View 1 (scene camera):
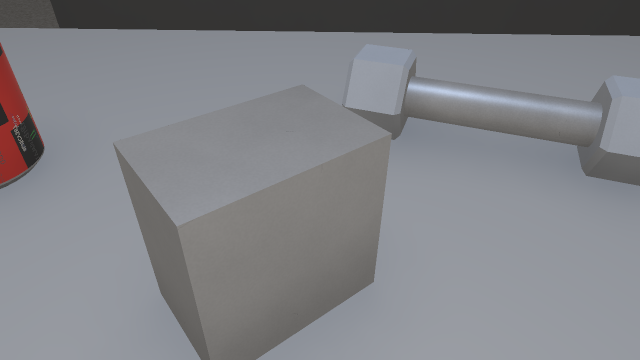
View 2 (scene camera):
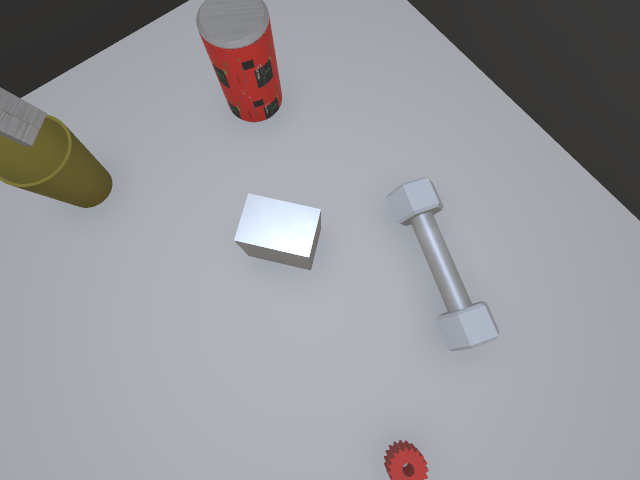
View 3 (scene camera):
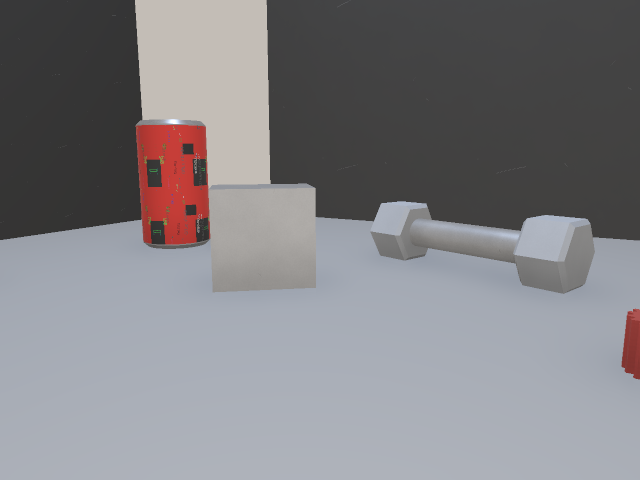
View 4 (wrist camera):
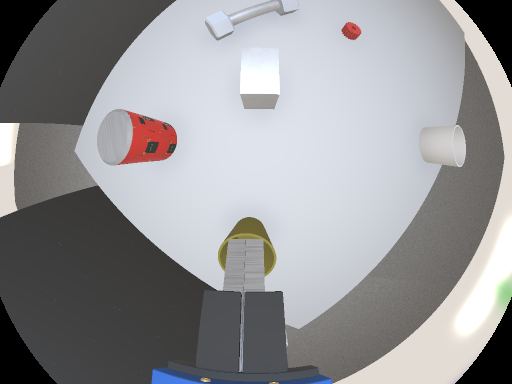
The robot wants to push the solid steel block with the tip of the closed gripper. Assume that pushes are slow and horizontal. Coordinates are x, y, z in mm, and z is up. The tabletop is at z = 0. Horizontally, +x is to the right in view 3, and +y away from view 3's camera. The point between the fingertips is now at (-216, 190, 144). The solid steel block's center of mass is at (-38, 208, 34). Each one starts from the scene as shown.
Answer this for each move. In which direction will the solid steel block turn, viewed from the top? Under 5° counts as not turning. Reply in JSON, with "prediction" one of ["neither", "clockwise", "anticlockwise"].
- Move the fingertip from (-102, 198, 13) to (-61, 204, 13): {"prediction": "neither"}
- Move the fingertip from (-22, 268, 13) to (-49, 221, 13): {"prediction": "anticlockwise"}
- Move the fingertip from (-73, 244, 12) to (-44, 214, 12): {"prediction": "anticlockwise"}
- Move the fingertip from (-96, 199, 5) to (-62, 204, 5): {"prediction": "neither"}
